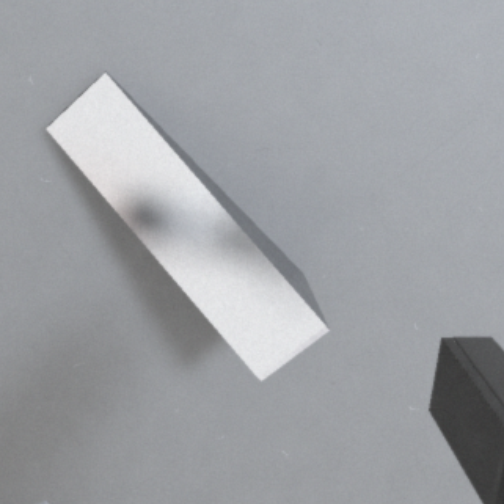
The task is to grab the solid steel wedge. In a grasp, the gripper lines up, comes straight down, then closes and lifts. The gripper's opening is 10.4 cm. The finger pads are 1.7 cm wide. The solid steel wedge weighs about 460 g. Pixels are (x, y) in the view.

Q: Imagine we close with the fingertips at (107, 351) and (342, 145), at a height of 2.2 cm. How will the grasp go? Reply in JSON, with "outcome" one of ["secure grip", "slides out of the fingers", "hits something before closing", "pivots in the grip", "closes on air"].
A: {"outcome": "secure grip"}
